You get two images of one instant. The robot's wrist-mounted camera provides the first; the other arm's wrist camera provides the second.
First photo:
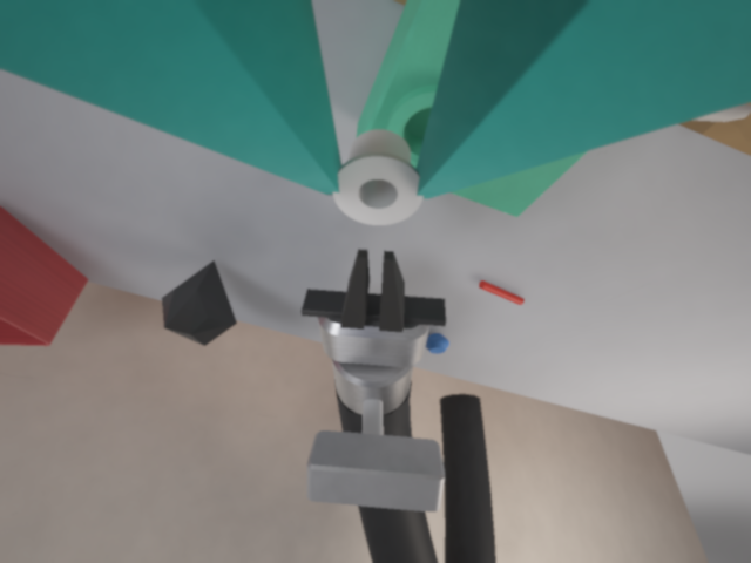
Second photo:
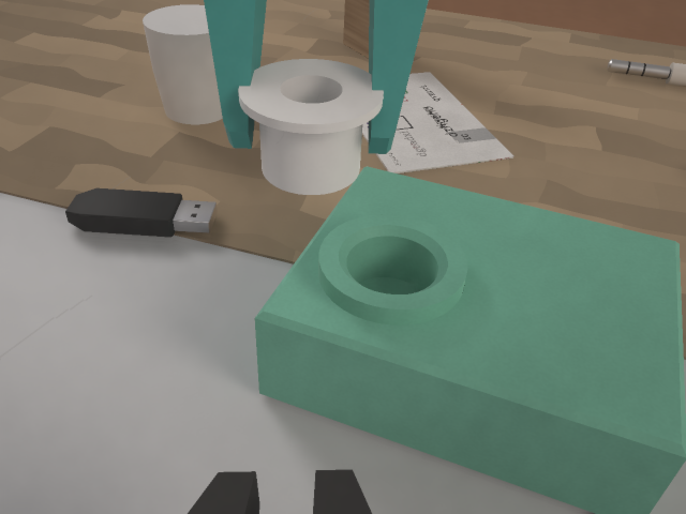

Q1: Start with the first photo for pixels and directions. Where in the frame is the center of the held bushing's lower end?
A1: (379, 157)
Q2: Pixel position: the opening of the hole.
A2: (430, 136)
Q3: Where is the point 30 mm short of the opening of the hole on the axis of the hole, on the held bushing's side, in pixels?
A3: (435, 187)
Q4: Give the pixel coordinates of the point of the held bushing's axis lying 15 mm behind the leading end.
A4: (378, 186)
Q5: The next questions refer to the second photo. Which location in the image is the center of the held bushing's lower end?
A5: (310, 166)
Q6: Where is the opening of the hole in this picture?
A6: (393, 257)
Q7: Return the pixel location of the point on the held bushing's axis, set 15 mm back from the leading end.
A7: (311, 105)
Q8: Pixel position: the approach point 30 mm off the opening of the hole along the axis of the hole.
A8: (406, 147)
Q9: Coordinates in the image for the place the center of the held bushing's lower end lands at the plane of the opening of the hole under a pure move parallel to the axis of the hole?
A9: (309, 241)
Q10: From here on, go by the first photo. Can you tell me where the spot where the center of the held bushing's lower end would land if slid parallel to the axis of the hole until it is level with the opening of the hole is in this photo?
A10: (381, 123)
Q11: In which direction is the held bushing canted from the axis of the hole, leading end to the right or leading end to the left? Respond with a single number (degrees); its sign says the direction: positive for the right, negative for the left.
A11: 0.6
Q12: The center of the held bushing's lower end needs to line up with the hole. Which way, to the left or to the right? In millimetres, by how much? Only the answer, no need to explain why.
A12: Right, 19 mm
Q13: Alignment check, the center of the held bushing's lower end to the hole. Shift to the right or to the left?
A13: Right
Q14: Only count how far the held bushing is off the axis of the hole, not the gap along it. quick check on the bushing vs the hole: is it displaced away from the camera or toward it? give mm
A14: toward the camera, 8 mm
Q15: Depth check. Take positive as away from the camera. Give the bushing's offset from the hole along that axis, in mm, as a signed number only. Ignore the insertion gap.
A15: -8
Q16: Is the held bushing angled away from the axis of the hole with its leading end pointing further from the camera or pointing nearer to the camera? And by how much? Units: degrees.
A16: Nearer, 1.3 deg
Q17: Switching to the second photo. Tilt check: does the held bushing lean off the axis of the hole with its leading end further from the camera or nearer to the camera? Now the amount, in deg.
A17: Further, 1.4 deg
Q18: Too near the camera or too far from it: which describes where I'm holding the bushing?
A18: Too far from it.
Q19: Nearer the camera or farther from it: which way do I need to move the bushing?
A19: Nearer the camera.
